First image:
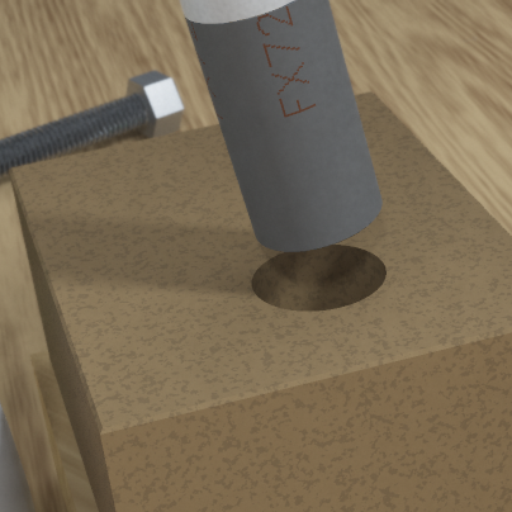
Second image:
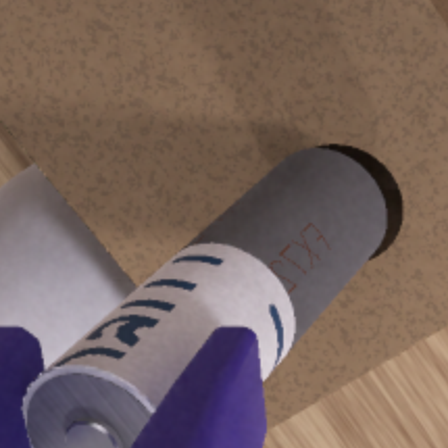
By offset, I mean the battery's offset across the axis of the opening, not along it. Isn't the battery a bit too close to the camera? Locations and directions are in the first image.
No
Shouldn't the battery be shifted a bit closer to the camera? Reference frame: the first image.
Yes
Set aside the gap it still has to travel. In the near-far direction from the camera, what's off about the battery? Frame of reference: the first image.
It's too far from the camera.
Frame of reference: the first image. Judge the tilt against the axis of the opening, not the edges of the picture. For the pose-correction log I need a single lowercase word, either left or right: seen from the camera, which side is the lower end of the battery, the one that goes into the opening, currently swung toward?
right
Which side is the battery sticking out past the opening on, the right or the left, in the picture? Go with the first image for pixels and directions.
right
